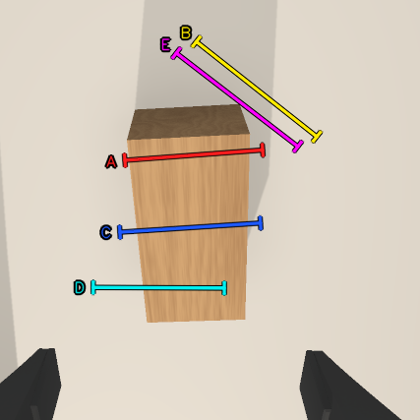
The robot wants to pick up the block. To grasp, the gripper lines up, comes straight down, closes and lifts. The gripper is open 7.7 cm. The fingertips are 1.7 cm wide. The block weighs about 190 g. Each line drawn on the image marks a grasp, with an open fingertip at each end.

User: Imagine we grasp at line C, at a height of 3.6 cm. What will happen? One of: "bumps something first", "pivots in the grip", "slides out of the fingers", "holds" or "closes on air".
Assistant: holds
